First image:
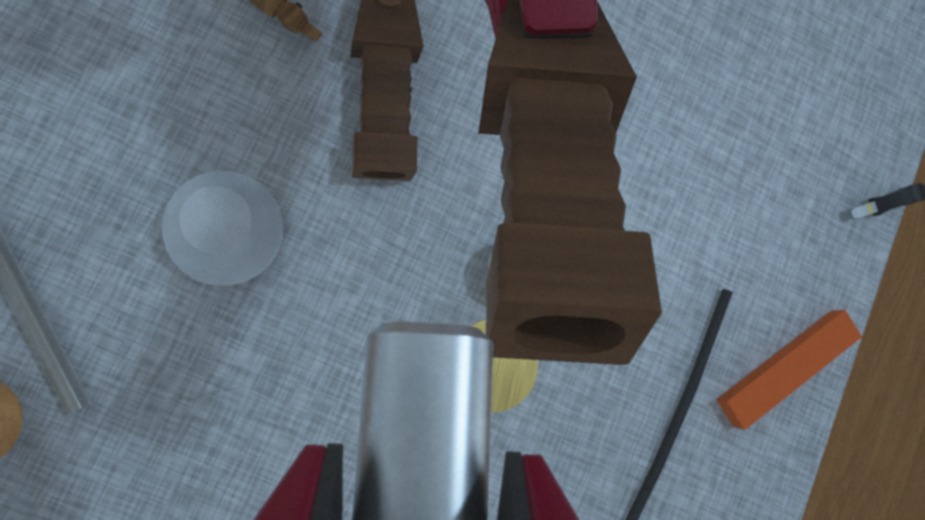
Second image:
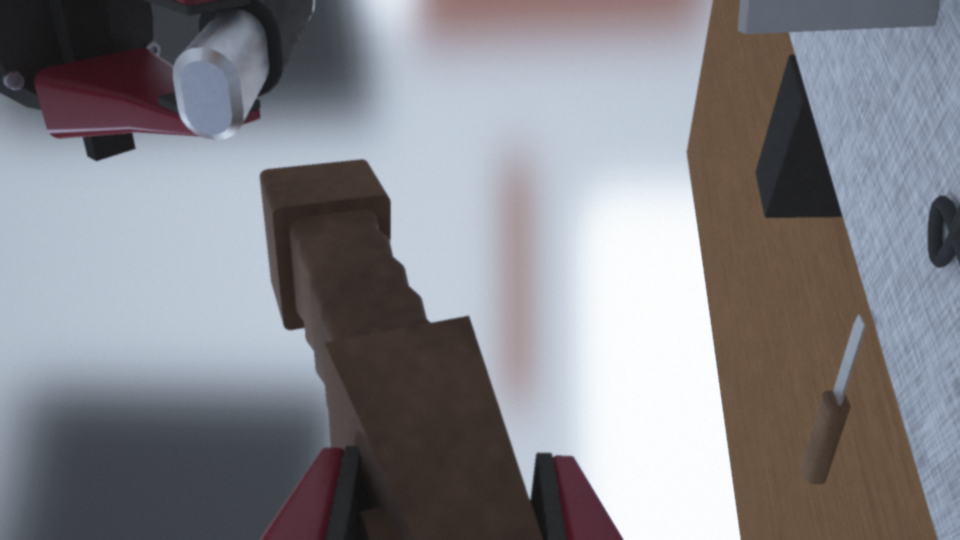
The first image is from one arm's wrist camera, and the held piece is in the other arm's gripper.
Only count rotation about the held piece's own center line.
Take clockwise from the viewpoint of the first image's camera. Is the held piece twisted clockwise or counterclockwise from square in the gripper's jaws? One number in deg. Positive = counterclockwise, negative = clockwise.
0

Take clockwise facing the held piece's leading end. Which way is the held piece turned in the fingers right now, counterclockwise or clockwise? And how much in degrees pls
0°
